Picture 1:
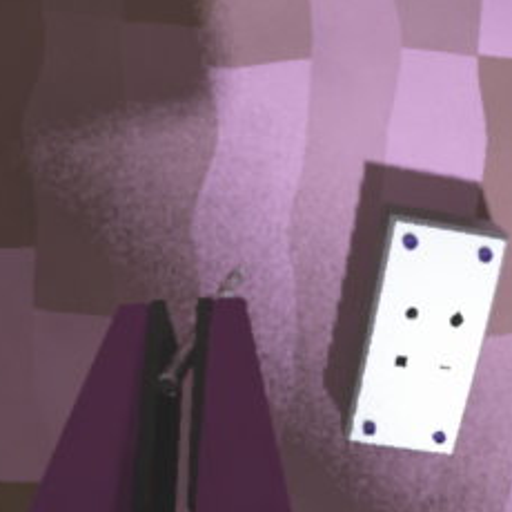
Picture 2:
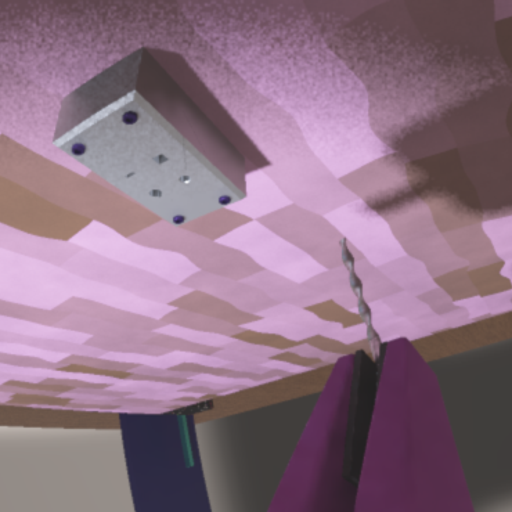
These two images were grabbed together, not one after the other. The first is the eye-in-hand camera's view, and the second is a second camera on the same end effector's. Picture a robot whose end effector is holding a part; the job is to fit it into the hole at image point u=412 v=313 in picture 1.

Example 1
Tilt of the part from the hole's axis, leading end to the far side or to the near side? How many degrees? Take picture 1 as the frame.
0 degrees
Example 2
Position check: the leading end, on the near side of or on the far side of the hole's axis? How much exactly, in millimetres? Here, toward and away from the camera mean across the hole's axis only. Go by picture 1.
26.1 mm to the near side
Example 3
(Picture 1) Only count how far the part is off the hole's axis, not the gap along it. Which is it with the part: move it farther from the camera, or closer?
Move it farther from the camera, 26.1 mm.
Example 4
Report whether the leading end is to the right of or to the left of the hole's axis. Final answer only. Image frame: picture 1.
Left
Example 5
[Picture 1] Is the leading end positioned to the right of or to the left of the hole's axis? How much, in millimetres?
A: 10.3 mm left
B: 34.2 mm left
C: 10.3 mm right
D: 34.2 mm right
B
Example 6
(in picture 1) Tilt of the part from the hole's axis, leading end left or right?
Right
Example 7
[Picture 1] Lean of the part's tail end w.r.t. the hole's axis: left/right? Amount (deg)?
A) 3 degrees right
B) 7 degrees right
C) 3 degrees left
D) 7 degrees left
D
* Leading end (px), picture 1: (240, 269)
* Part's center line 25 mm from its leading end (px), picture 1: (212, 314)
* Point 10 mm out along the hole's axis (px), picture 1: (418, 327)
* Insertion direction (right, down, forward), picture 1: [0.02, -0.26, 0.96]
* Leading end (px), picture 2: (342, 240)
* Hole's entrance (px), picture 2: (184, 179)
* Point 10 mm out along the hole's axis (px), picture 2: (184, 208)
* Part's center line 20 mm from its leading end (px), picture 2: (363, 307)
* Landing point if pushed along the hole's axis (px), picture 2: (326, 151)
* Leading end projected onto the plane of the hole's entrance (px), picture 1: (249, 235)
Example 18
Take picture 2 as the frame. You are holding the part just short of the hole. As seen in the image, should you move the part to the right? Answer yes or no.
No
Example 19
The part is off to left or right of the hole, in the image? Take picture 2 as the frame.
Right
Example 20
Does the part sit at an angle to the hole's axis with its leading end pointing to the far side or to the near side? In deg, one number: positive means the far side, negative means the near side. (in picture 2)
5
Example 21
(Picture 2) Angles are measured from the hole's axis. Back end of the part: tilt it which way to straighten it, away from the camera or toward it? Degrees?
Away from the camera, 5°
